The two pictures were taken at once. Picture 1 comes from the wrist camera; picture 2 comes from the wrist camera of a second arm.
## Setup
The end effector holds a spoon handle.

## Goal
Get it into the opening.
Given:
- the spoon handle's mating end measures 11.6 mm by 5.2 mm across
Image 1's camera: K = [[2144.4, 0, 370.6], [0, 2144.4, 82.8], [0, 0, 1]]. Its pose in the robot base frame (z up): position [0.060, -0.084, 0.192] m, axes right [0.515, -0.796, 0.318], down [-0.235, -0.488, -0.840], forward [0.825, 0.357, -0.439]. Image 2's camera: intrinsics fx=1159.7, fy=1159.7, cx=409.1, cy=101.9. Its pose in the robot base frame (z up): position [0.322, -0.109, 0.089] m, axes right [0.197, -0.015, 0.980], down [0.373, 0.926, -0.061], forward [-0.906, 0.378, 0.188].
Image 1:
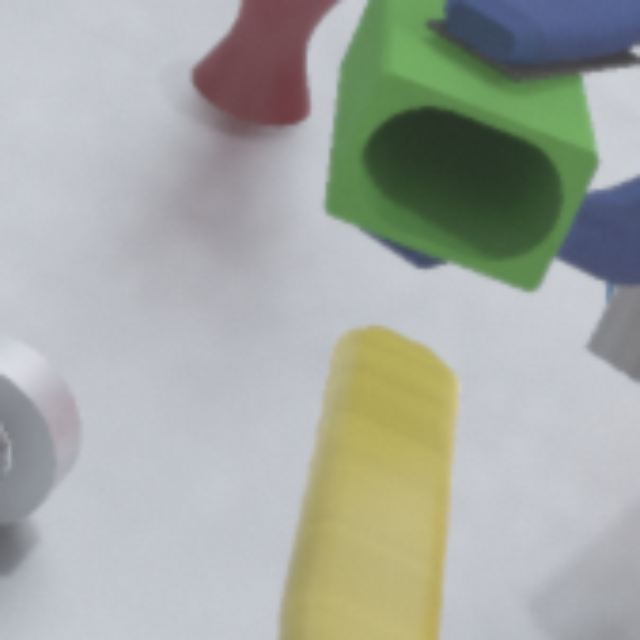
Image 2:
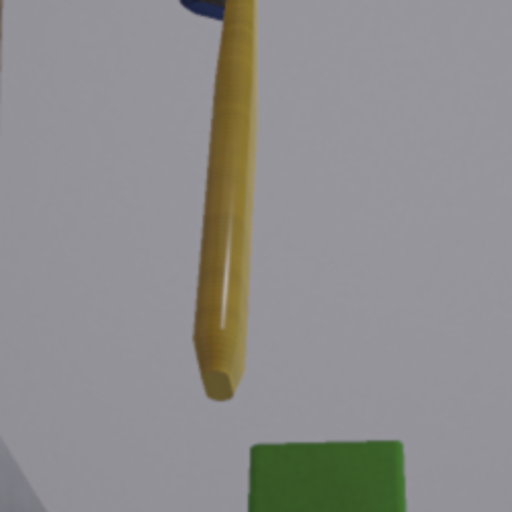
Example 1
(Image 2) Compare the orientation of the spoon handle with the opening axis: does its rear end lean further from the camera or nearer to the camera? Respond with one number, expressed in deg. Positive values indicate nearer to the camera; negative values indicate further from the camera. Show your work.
Leading end at (217, 386)
50 mm back along its center line: (239, 65)
If it were straight, that would be at (238, 51)
The difference has a component of 12.9 px further from the camera
At about 4.68 px/mm, that's 12.9 / 4.68 = 2.8 mm
Its rear end leans asin(2.8 / 50) = 3° that way, so its leading end points nearer to the camera
Answer: -3
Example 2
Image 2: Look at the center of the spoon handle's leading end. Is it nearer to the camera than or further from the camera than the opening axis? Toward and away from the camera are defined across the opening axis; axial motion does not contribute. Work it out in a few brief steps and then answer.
Image 2: leading end at (217, 386), opening at (327, 482)
Image 1: leading end at (398, 350), opening at (461, 184)
Let g be the gap along the axis, d the offset away from image 2's camera, and s the offset to the right in image 2
s ≈ -12.2 mm
In image 2 it looks 10.6 mm out along the axis: 0.94 g - 0.35 d - 0.02 s = 10.6
In image 1 it looks -6.1 mm across the axis (right is positive): -0.93 d + 0.38 s = -6.1
Solving: g = 11.6 mm, d = 1.6 mm
Answer: further
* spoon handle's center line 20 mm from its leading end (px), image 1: (383, 460)
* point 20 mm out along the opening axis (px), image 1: (465, 277)
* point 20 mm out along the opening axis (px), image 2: (327, 314)
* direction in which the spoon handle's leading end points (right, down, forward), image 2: [0.05, 0.74, -0.67]
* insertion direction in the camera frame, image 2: [0.05, 0.78, -0.63]
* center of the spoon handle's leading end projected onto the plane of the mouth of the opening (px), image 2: (211, 489)
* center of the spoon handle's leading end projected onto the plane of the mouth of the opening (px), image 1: (400, 293)
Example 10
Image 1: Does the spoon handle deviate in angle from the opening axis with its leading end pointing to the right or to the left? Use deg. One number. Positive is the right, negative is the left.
3
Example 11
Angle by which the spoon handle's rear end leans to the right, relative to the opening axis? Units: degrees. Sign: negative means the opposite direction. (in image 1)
-3
